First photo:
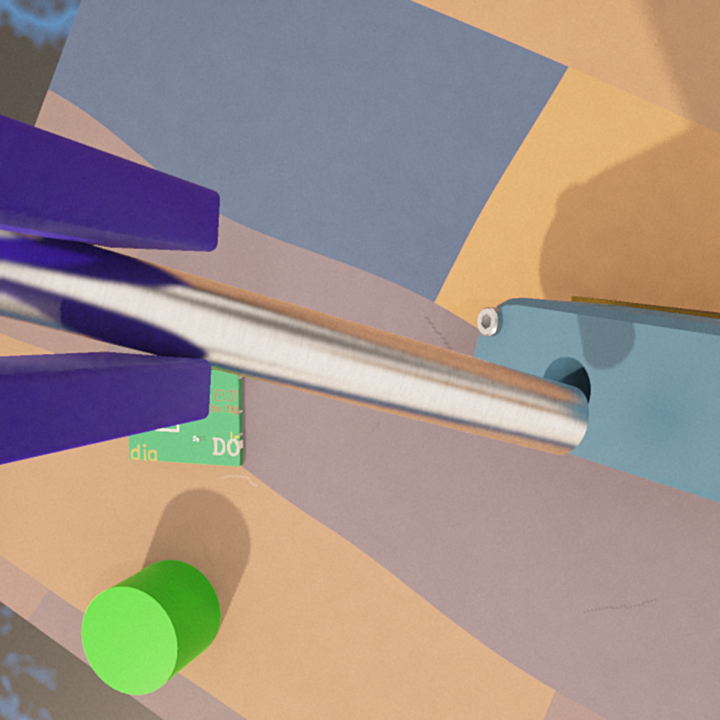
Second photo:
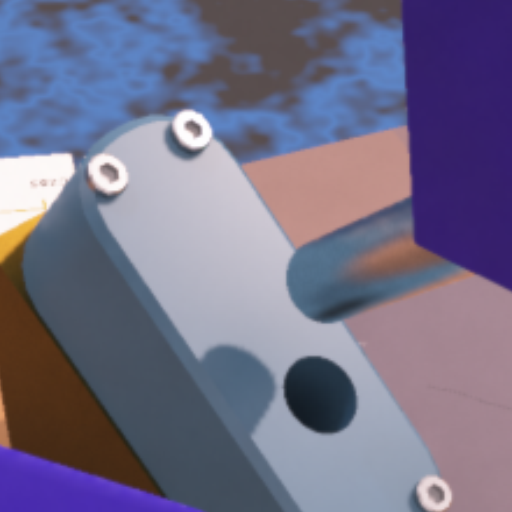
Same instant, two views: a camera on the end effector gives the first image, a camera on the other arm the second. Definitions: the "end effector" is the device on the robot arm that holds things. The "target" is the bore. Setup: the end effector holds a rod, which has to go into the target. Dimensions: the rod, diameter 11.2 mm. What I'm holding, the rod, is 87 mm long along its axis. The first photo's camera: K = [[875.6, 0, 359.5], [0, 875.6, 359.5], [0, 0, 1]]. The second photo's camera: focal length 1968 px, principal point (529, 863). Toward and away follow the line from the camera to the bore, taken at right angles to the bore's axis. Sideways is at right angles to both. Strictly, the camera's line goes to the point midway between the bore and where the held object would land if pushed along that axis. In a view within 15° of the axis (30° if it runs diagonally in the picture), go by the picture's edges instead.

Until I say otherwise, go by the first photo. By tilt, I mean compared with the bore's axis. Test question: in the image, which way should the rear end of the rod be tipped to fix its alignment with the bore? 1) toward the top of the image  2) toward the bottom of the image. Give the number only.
2
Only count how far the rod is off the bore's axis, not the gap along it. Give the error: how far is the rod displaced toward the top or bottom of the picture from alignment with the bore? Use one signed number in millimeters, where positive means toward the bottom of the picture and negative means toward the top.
+5.2 mm
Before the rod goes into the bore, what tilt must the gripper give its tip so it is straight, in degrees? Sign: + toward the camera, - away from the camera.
-8°
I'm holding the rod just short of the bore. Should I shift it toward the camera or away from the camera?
I should shift it away from the camera.
